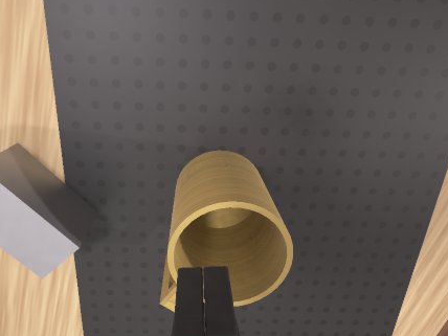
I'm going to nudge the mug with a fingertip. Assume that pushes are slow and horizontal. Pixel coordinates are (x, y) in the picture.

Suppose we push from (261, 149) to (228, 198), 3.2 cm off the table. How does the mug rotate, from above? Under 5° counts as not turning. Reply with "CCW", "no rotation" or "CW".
no rotation
